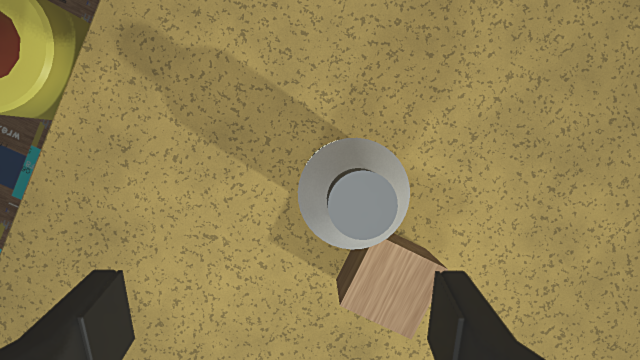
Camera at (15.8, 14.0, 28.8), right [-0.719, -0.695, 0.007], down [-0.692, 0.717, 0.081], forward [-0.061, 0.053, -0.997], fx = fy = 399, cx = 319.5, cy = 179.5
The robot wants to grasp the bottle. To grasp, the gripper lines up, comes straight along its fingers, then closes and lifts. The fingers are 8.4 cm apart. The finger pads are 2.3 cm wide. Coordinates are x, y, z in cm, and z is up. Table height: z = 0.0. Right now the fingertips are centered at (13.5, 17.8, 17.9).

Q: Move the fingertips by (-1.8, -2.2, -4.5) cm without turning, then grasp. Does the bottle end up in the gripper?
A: No
